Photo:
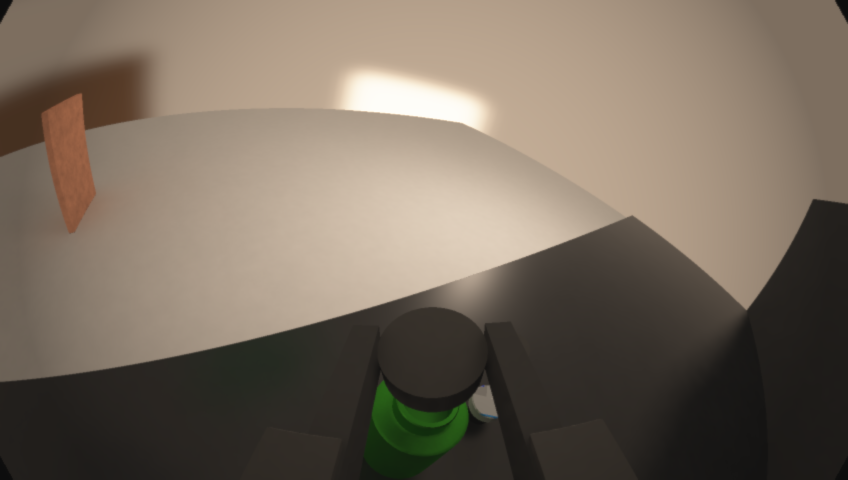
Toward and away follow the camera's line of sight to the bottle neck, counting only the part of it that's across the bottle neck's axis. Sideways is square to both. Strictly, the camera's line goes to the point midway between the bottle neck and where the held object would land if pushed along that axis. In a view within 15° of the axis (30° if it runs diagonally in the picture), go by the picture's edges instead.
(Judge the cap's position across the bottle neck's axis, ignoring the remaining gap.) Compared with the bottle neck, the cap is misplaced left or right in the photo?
Left
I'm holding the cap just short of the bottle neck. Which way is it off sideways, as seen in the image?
Left.
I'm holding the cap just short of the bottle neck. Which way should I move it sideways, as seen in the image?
Right.
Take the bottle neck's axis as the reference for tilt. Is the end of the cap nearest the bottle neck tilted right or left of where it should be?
right
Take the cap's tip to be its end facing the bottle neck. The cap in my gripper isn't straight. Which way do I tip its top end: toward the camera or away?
Away from the camera.
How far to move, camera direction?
11.3 mm away from the camera.
